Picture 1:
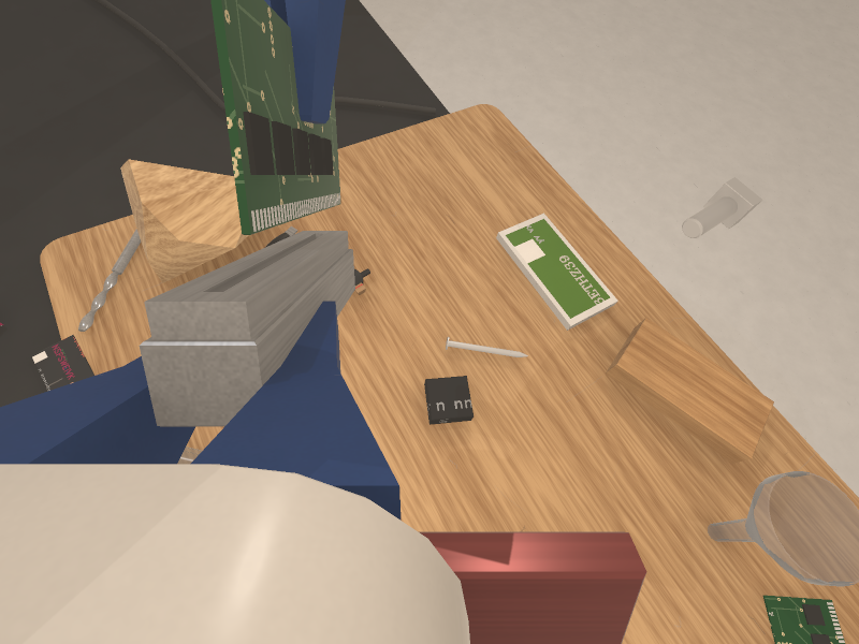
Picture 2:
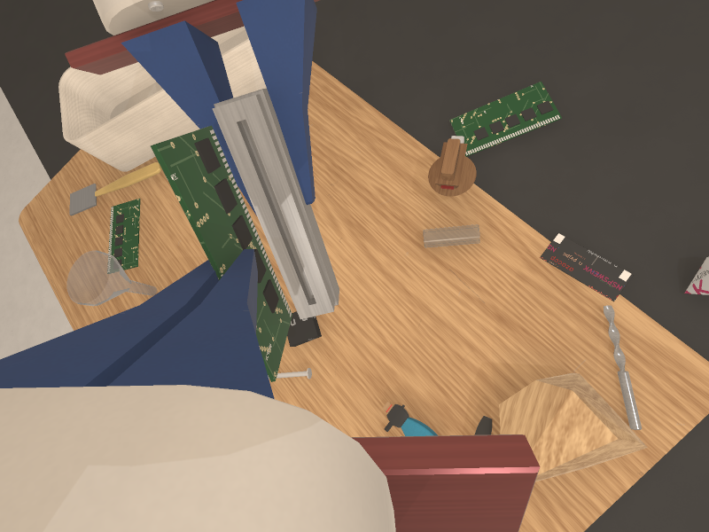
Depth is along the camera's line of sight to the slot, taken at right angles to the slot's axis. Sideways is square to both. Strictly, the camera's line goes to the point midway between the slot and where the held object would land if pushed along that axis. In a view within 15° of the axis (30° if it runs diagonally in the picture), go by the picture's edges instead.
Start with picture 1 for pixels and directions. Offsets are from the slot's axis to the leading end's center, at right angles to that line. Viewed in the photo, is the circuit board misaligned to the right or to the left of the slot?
Right

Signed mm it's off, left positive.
-7.1 mm

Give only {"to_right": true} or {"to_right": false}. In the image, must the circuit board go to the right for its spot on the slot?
{"to_right": false}

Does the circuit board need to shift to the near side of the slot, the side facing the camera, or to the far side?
far
